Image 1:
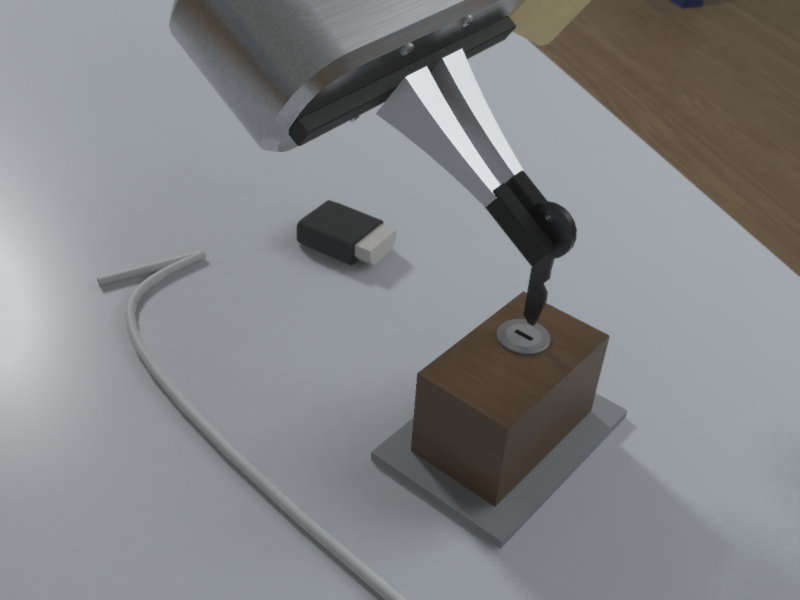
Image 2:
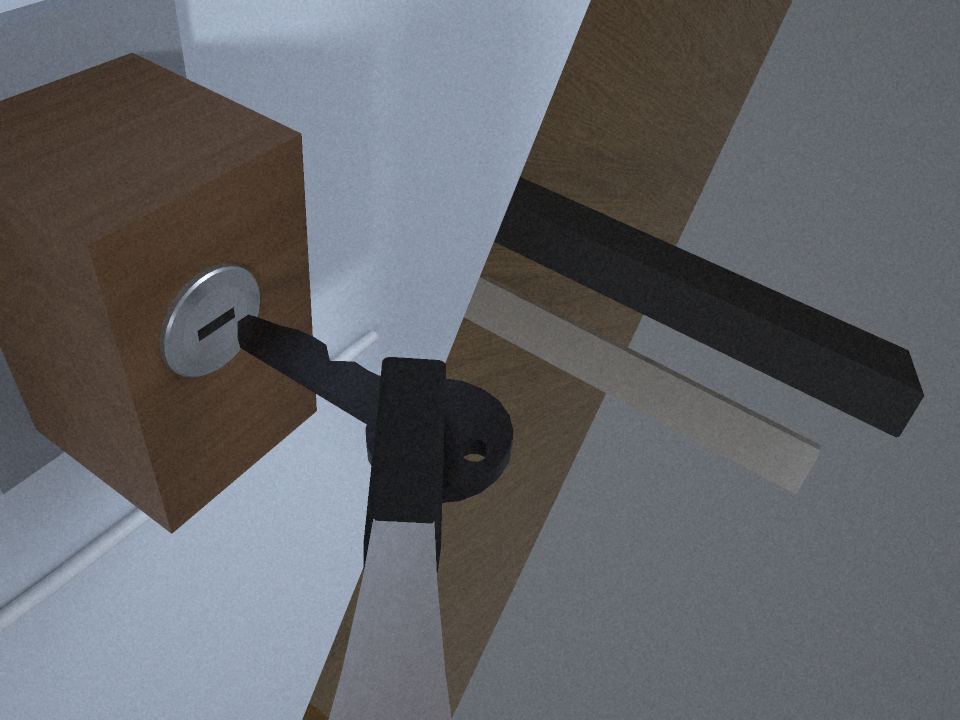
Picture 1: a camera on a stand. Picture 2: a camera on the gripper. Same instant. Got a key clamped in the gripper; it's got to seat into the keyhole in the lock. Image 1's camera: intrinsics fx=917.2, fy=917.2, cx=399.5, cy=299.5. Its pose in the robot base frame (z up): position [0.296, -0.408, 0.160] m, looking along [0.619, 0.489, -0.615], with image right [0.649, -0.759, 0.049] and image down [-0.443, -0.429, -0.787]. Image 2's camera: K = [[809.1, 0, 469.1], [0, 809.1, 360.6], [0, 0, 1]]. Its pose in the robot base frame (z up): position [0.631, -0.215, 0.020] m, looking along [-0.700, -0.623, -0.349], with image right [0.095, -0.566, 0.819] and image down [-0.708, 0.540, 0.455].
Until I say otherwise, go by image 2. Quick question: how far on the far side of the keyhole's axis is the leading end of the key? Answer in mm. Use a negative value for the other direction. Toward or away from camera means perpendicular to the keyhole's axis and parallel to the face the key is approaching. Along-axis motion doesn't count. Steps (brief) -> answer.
Image 2: tip at (244, 322), keyhole at (216, 323)
Image 1: tip at (532, 323), keyhole at (523, 335)
Let g be the gap along the axis, d the offset away from image 2's camera, and s the offset downward in image 2
s ≈ -2.5 mm
In image 2 it looks 3.5 mm out along the axis: 0.8 g + 0.6 d + 0.01 s = 3.5
In image 1 it looks 4.9 mm out along the axis: 0.77 g - 0.63 d - 0.07 s = 4.9
Solving: g = 5.2 mm, d = -1.1 mm
So: -1.1
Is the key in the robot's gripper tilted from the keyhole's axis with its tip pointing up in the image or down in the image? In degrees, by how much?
Down, 1°
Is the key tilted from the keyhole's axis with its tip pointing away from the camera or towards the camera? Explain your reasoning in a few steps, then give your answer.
If it were straight, the key would be seen about 55° from end-on
It's seen about 50° from end-on
Its rear end leans 55 - 50 = 5° towards the camera, so its tip points away from the camera
So: Away
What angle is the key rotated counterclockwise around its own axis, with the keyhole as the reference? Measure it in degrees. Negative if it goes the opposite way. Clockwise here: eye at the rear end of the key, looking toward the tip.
+1
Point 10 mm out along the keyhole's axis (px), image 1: (527, 314)
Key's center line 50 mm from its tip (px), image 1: (553, 206)
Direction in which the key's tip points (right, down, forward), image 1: [-0.07, 0.84, 0.55]
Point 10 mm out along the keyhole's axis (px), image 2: (260, 351)
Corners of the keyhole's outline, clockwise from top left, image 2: (197, 330), (233, 306), (235, 317), (199, 341)
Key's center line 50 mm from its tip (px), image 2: (494, 469)
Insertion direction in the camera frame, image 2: [-0.82, -0.46, 0.35]
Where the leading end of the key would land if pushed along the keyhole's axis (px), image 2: (221, 309)
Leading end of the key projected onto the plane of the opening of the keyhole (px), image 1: (530, 334)
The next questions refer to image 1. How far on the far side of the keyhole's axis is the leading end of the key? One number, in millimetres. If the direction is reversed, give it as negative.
+1.3
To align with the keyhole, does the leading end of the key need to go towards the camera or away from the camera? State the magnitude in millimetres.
Towards, 1.3 mm
